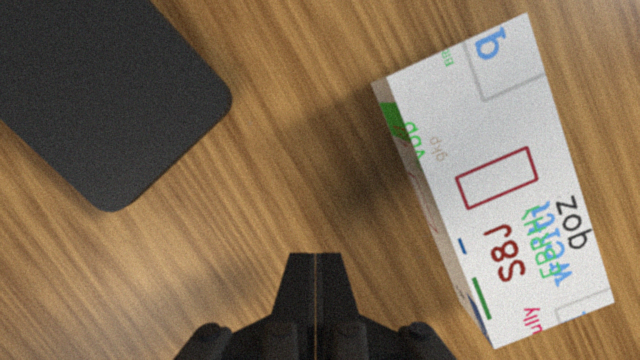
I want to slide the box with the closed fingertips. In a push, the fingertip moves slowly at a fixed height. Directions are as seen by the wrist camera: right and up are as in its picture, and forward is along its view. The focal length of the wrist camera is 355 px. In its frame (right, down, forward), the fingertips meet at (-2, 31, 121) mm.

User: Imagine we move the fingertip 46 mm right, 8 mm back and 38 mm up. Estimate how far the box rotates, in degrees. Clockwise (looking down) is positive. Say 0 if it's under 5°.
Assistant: 25

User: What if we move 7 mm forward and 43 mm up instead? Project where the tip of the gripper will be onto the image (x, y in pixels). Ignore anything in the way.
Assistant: (315, 147)
